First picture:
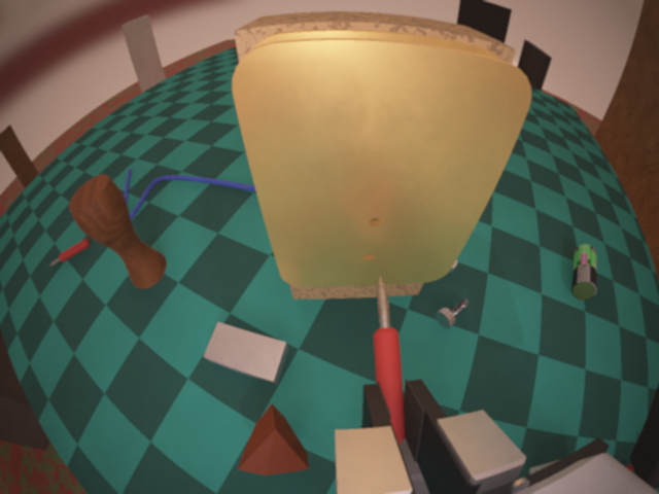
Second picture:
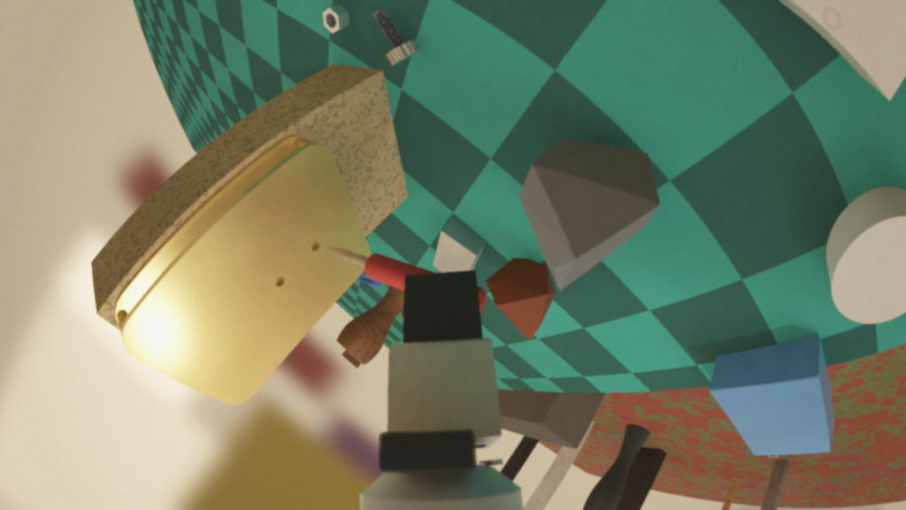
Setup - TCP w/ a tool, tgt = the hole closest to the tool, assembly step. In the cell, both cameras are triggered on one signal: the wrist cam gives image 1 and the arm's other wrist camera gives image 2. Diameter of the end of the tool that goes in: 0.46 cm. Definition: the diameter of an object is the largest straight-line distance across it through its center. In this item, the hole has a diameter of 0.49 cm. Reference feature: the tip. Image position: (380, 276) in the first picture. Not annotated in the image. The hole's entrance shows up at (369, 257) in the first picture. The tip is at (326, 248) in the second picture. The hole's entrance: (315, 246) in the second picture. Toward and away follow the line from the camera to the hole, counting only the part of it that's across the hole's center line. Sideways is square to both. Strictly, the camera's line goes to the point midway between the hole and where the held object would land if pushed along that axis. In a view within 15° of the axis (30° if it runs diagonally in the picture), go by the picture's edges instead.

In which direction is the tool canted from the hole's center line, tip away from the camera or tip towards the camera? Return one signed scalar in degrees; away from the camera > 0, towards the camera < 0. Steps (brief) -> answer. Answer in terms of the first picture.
If it were straight, the tool would be seen about 60° from end-on
It's seen about 72° from end-on
Its tail end leans 72 - 60 = 12° away from the camera, so its tip points towards the camera
Answer: -12

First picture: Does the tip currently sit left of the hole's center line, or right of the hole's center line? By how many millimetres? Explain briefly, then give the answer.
Tip at (380, 276), hole at (369, 257)
Gap along the axis ≈ 9.4 mm
Pushed straight in, it lands at (377, 258)
Its miss has a component of 8.6 px right
Scale that way ≈ 2.26 px/mm
Offset = 8.6 / 2.26 = 3.8 mm
Answer: right, 3.8 mm

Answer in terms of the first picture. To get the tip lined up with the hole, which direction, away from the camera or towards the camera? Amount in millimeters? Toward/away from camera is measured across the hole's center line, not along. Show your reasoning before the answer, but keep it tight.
The first picture: tip at (380, 276), hole at (369, 257)
The second picture: tip at (326, 248), hole at (315, 246)
Let g be the gap along the axis, d the offset away from the first picture's camera, and s the offset to the right in the first picture
s ≈ 3.8 mm
In the first picture it looks 8.7 mm out along the axis: 0.83 g + 0.56 d - 0.01 s = 8.7
In the second picture it looks -1.9 mm across the axis (down is positive): -1.0 d - 0.09 s = -1.9
Solving: g = 9.5 mm, d = 1.6 mm
Answer: towards, 1.6 mm
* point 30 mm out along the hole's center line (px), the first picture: (376, 321)
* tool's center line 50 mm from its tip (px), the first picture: (390, 396)
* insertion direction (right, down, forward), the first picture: [-0.02, -0.80, 0.60]
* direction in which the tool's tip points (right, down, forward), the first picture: [-0.04, -0.91, 0.42]
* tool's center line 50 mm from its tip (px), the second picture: (431, 286)
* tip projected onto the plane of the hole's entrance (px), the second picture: (313, 239)

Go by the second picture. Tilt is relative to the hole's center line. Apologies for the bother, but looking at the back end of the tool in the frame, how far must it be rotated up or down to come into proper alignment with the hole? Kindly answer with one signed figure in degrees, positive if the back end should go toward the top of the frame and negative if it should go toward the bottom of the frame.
-12°

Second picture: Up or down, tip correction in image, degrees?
Up 12°
